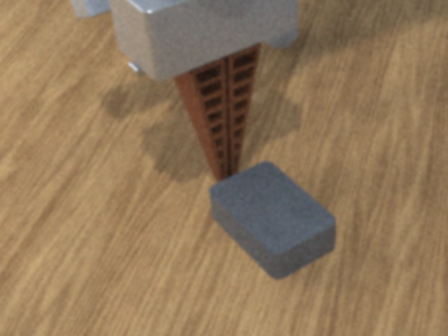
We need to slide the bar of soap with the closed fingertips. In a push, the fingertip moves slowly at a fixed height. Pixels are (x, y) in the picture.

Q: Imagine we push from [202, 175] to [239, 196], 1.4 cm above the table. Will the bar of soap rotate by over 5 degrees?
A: No.
